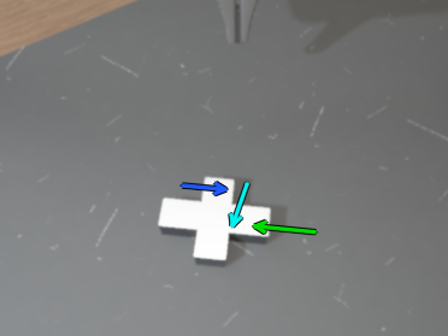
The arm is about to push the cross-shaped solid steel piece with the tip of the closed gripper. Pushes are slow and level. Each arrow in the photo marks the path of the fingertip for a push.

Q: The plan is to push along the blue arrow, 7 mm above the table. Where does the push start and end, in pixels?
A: From [182, 185] to [225, 189]

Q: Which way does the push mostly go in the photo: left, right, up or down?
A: right

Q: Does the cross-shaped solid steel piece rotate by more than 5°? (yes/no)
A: yes
